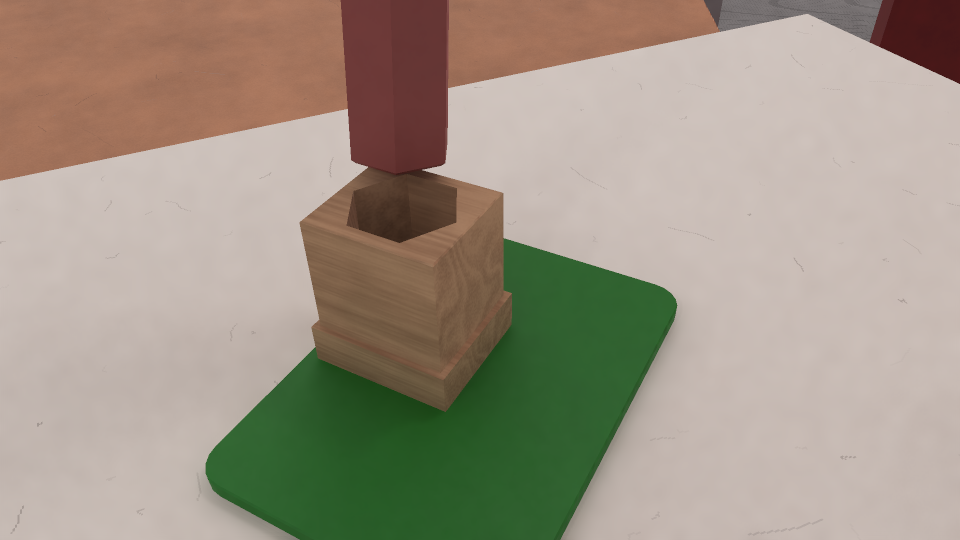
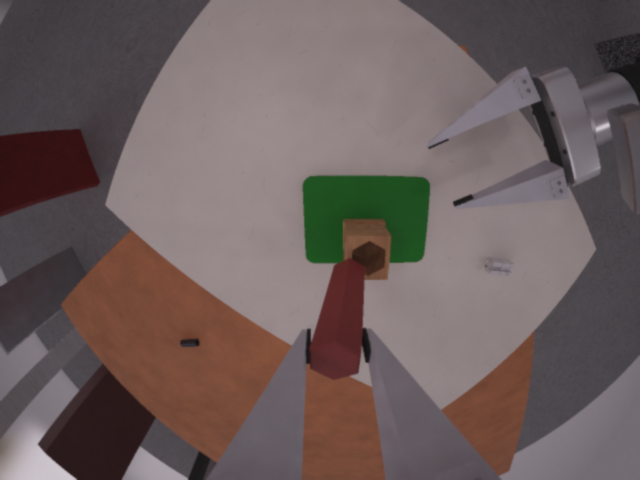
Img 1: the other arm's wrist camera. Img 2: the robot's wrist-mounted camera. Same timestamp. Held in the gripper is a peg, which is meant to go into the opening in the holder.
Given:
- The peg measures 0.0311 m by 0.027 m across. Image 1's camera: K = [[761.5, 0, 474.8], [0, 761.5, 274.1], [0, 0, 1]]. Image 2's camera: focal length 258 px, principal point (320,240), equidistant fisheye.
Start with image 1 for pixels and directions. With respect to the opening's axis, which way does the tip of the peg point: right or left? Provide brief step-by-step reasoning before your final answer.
Tip at (400,154)
30 mm back along its center line: (398,53)
If it were straight, that would be at (391,57)
The difference has a component of 7.2 px right
At about 3.69 px/mm, that's 7.2 / 3.69 = 2.0 mm
Its back end leans asin(2.0 / 30) = 4° that way, so its tip points left
Answer: left
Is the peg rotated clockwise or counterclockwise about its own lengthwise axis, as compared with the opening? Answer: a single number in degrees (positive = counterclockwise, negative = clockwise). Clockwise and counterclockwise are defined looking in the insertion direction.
-1
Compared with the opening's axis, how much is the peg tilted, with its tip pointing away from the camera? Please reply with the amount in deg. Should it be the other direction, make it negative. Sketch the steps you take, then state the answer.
If it were straight, the peg would be seen about 60° from end-on
It's seen about 66° from end-on
Its back end leans 66 - 60 = 6° farther from the camera, so its tip points closer to the camera
Answer: -6
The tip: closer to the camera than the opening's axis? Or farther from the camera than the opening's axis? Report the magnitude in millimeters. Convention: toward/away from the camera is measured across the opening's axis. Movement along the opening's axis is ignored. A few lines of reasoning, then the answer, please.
Image 1: tip at (400,154), opening at (403,206)
Image 2: tip at (349,273), opening at (368,259)
Let g be the gap along the axis, d the offset away from image 1's camera, and s the offset to the right in image 1
s ≈ 0.8 mm
In image 1 it looks 15.3 mm out along the axis: 0.83 g + 0.55 d = 15.3
In image 2 it looks -20.2 mm across the axis (right is positive): -0.95 d - 0.32 s = -20.2
Solving: g = 4.5 mm, d = 21.0 mm
Answer: farther, 21.0 mm
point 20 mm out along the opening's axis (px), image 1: (396,142)
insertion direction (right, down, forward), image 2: [0.06, -0.33, 0.94]
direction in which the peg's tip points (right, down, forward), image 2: [0.17, -0.33, 0.93]
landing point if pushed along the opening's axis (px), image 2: (348,271)
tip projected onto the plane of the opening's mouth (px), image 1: (402,167)
